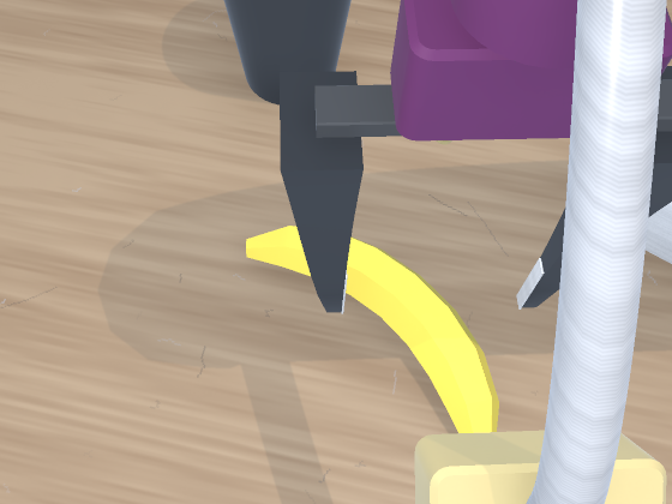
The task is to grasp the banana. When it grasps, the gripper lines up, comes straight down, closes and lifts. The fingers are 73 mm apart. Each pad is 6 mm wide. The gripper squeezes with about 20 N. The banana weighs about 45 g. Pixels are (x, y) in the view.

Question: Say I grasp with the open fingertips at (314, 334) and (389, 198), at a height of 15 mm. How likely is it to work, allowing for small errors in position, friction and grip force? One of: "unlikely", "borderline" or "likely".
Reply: borderline
